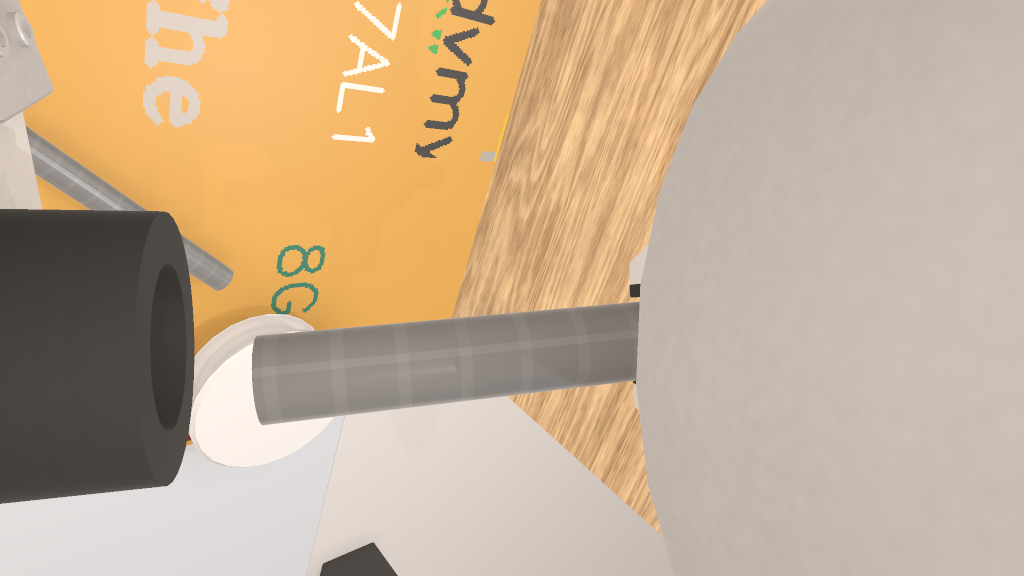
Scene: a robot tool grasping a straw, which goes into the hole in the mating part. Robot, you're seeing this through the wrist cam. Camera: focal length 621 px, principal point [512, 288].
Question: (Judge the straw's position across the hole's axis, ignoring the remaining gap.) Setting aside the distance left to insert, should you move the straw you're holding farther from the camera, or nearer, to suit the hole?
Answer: Farther
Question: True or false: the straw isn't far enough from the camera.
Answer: True
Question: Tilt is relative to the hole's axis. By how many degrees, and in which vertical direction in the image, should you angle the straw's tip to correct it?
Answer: 3° up
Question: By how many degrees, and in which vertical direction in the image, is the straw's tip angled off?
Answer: 3° down
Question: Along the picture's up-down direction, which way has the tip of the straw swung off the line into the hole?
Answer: Downward
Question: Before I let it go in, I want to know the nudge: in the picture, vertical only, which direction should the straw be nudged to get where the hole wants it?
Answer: Up
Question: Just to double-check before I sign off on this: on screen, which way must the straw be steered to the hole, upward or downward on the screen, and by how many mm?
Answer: Upward, 4.4 mm
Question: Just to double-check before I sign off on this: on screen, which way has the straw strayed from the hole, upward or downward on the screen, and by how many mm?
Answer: Downward, 4.4 mm
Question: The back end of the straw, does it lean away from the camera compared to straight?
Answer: No
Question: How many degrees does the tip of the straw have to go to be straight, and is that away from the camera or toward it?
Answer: 5°, toward the camera
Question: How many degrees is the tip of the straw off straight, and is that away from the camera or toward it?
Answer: 5°, away from the camera
